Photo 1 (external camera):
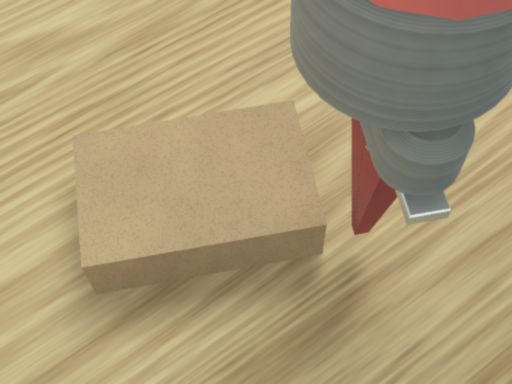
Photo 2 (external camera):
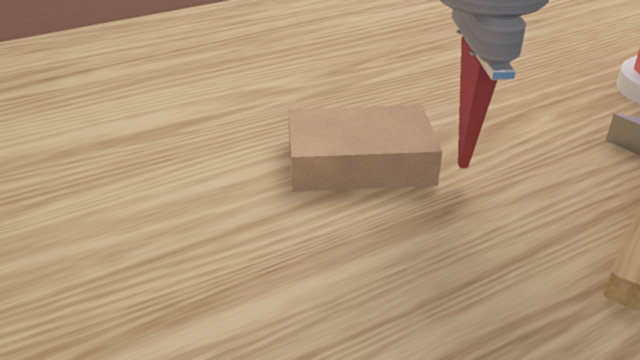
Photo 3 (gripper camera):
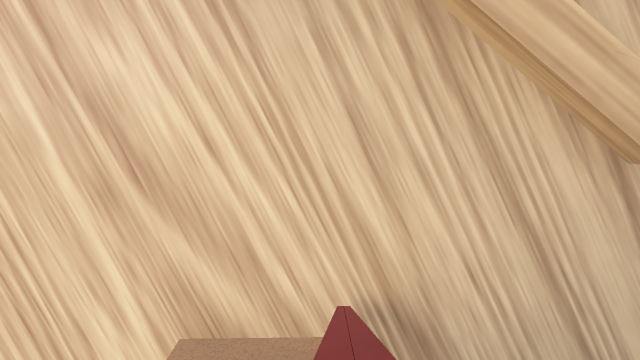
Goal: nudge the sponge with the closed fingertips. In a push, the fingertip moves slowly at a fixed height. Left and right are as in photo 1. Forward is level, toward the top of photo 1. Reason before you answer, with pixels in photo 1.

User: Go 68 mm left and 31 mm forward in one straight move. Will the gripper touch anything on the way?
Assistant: Path of the gripper's tip: (359, 230) to (215, 175)
Height above the table: 15 mm to 15 mm
After 16 mm, a finger hits the sponge at (317, 192).
Answer: Yes.
